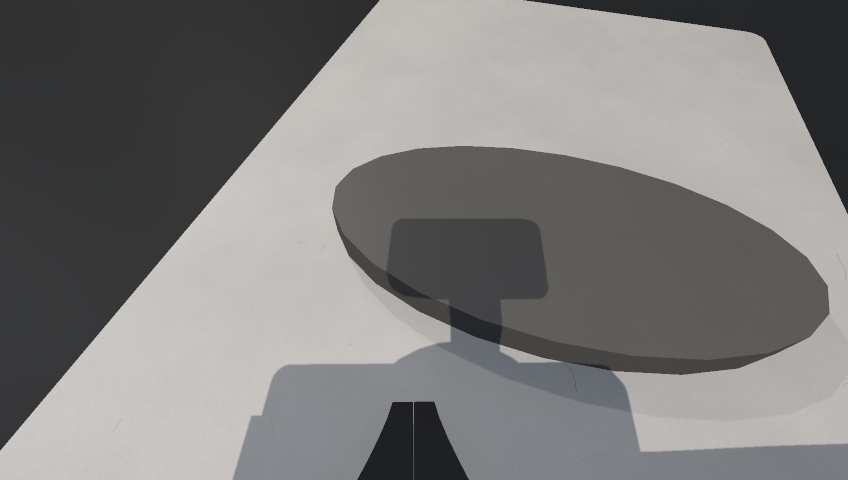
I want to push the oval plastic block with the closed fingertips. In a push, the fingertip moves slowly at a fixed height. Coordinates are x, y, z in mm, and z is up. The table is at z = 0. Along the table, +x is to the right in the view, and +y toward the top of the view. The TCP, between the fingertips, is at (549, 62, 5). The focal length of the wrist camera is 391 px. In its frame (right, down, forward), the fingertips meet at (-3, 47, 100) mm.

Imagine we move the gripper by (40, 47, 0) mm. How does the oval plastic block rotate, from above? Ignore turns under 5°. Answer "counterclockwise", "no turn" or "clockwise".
no turn

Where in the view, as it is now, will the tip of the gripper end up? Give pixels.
(536, 270)

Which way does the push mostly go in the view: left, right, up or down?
up

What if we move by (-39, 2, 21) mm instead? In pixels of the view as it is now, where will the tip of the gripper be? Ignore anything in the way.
(231, 395)

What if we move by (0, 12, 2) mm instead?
(414, 375)
